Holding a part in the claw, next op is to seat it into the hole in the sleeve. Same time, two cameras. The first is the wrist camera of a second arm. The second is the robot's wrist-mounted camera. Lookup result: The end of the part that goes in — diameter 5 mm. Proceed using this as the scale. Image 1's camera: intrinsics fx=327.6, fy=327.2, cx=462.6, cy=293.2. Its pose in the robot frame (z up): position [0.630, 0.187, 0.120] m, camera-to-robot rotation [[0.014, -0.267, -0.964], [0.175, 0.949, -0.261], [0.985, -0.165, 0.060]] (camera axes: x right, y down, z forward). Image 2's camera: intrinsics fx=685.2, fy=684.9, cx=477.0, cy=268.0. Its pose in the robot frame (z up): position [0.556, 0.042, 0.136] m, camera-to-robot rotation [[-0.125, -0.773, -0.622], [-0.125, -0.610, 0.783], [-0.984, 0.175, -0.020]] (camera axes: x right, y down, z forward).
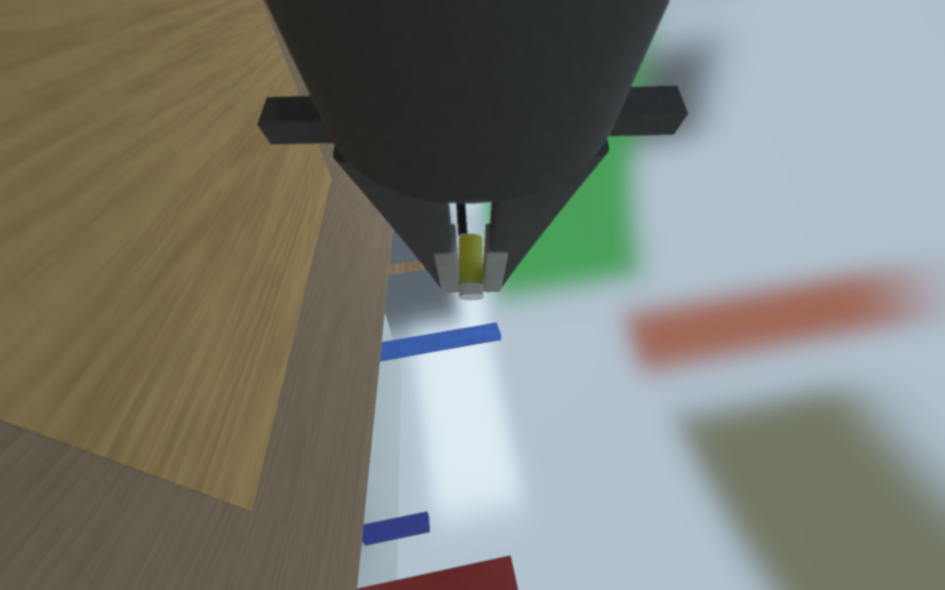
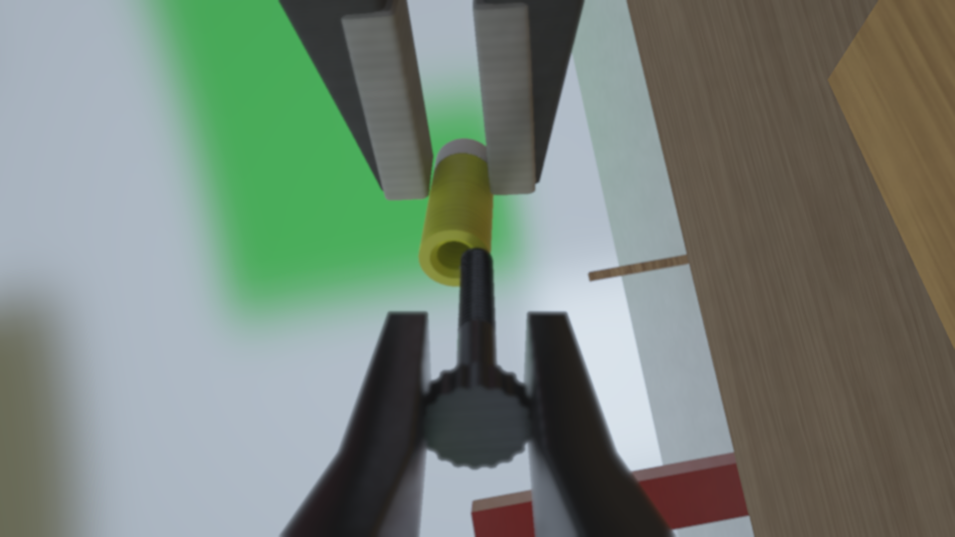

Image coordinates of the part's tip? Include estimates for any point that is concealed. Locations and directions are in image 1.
[462, 235]

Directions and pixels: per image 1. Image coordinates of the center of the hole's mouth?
[470, 238]

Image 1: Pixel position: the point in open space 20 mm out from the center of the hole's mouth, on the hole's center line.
[470, 199]

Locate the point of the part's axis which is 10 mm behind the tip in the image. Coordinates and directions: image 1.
[461, 214]

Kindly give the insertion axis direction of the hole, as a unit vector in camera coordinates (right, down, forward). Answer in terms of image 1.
[0.01, 0.96, -0.27]

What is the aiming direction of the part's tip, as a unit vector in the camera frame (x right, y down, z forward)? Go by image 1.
[0.06, 0.99, -0.14]

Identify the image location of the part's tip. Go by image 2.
[476, 260]

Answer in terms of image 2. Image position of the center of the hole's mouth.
[454, 259]

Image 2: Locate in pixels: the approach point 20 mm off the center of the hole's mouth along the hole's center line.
[443, 356]

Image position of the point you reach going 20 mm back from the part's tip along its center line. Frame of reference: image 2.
[476, 343]

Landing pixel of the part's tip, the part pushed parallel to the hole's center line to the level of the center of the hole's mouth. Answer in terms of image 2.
[477, 255]

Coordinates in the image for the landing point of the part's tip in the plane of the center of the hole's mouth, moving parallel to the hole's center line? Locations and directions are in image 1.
[462, 238]

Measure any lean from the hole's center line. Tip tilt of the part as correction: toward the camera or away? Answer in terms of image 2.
As correction, the tip should be tilted 8° toward the camera.

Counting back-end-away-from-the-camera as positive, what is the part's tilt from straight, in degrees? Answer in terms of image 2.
-8 degrees

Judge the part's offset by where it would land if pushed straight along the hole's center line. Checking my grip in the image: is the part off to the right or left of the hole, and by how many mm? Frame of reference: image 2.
Right, 3.3 mm

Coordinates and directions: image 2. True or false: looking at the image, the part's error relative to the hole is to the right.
True

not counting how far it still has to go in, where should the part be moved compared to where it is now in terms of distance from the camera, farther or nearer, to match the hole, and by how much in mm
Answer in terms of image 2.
farther, 1.2 mm

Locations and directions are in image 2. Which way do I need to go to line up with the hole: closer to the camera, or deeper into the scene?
Deeper into the scene.

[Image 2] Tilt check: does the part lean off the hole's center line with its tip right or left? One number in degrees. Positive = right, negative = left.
-2
